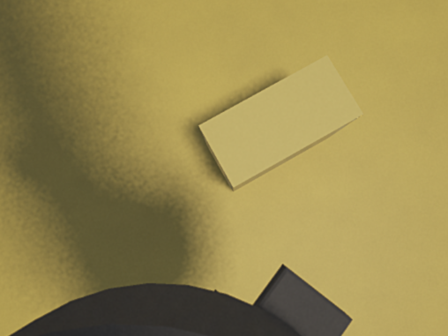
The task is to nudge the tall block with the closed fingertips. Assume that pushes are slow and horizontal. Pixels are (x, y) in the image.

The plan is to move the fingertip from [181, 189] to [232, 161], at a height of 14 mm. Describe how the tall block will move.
It slides along with almost no turn.
